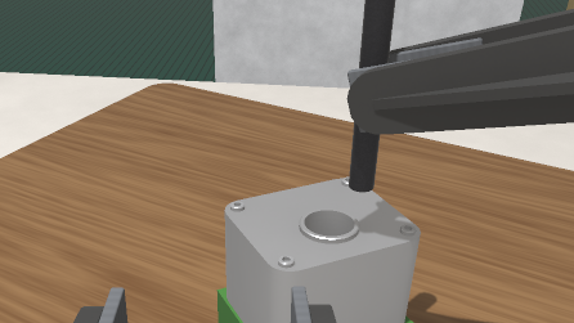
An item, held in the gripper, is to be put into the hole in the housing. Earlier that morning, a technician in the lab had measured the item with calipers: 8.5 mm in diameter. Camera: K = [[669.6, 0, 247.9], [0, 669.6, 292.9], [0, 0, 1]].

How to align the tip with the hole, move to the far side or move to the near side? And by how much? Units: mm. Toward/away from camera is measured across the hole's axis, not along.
far side, 2.8 mm
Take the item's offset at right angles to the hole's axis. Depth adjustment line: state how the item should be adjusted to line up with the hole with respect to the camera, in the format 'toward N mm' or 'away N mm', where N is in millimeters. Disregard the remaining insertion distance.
away 2.8 mm
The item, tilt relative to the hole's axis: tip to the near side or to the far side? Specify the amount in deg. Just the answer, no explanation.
far side, 1.7°
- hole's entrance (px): [329, 222]
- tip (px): [361, 186]
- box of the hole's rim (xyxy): [304, 210, 354, 236]
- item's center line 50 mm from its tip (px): [376, 33]
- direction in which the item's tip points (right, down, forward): [0.01, 0.79, 0.62]
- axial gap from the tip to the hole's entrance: 16.8 mm
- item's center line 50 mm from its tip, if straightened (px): [378, 31]
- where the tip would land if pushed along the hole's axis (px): [356, 229]
